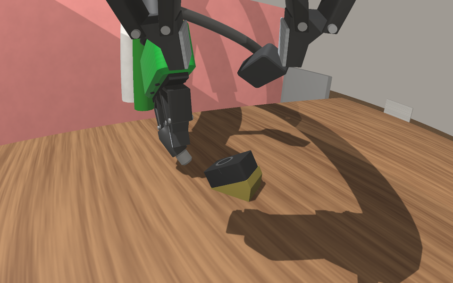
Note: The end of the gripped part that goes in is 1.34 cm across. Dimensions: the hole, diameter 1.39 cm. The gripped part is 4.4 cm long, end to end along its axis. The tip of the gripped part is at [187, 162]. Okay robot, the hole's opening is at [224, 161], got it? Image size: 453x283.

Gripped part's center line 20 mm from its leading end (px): [176, 147]
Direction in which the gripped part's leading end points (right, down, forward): [0.56, 0.80, 0.22]
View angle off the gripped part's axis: 79°
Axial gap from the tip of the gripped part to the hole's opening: 11.9 mm
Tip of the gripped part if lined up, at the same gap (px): [219, 150]
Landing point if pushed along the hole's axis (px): [192, 172]
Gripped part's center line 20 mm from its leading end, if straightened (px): [179, 145]

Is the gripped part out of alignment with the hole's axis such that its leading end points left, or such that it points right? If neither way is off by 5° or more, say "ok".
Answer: Right

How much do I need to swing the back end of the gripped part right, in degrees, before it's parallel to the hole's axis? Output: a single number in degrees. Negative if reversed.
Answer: 11

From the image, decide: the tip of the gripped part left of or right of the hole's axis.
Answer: Left

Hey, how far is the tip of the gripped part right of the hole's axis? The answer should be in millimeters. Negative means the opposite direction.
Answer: -33.9

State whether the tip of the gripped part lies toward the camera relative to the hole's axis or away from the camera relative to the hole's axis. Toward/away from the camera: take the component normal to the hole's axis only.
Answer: Away
